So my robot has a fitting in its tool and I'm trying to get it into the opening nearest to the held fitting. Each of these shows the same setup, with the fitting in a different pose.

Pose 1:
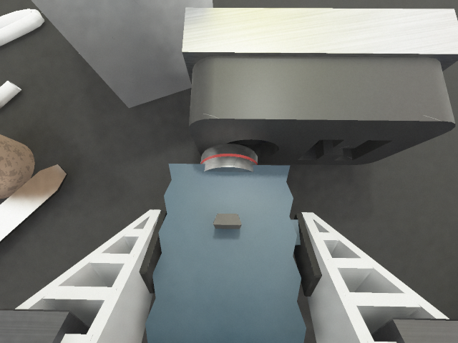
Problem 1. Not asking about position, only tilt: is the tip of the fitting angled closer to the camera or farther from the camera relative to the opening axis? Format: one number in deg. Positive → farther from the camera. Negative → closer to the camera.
9.5
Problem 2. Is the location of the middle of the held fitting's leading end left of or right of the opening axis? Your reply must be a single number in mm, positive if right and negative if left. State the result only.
-8.5
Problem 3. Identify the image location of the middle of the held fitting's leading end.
(229, 157)

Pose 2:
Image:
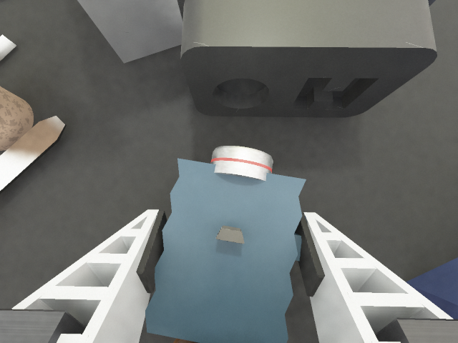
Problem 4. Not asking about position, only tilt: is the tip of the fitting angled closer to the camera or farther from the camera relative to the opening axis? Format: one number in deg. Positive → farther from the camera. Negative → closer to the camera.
-0.4
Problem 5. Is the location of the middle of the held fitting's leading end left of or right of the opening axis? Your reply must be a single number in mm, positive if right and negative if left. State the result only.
1.0
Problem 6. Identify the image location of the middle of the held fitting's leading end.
(243, 154)

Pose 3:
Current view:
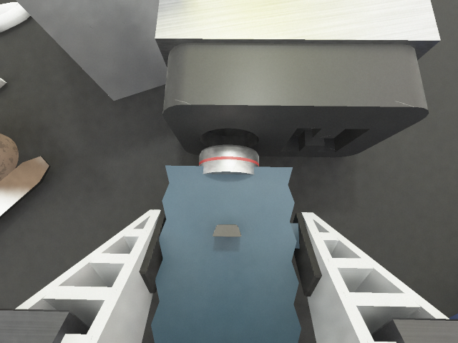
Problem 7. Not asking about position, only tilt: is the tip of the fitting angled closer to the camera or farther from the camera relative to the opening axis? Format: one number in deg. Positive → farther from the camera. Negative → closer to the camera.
0.0
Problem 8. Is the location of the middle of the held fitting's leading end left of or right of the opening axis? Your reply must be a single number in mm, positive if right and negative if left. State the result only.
0.0
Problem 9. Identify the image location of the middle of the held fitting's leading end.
(229, 154)

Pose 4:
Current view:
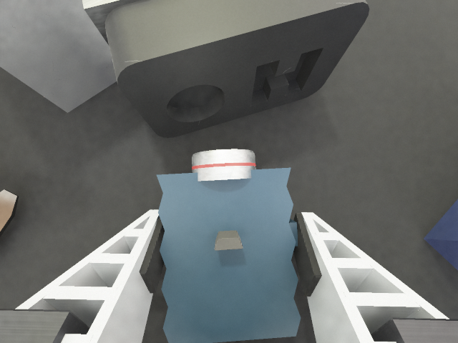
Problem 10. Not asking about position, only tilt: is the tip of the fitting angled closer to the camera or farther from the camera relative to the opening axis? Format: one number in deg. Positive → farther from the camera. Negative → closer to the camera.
-12.1
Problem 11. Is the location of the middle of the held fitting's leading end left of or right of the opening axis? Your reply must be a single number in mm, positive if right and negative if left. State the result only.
4.0
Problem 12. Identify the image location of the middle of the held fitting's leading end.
(223, 153)
